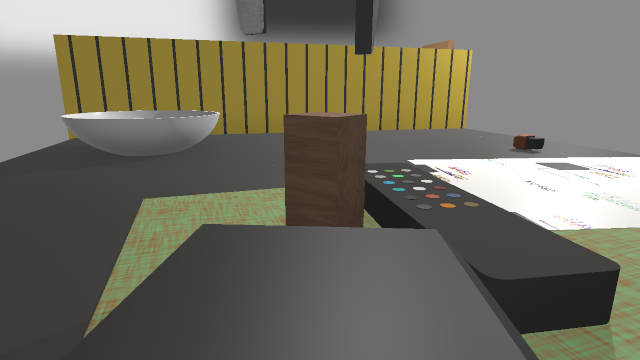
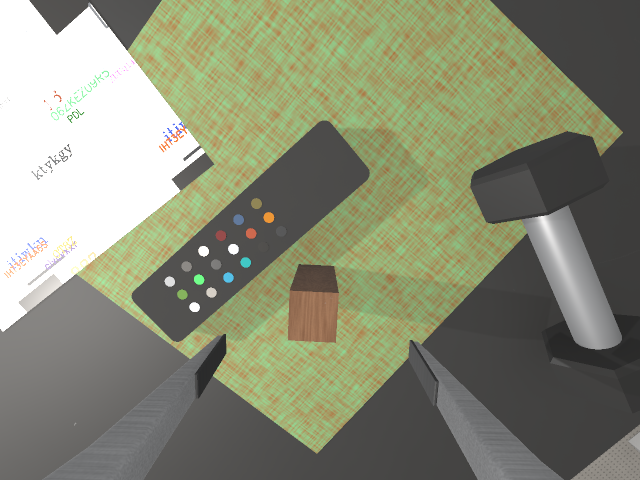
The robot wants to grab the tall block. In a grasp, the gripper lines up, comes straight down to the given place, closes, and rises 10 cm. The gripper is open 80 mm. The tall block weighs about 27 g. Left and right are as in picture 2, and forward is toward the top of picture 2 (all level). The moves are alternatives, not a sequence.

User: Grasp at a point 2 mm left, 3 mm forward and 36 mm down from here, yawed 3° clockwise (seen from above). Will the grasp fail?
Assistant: No.

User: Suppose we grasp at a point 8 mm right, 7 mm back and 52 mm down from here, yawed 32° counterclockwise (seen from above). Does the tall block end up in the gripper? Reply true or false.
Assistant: false

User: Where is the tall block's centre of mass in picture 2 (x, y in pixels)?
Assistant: [314, 297]

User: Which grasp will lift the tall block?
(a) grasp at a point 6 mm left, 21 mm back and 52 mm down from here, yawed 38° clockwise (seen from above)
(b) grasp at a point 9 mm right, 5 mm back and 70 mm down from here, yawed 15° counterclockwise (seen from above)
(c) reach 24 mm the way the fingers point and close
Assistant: (b)

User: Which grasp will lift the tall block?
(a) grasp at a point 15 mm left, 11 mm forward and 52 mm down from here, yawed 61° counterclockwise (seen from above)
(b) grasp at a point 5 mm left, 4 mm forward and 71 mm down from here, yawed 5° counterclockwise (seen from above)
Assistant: (b)

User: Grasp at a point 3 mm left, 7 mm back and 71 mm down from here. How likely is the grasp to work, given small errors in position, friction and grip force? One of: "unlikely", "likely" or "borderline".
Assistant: likely
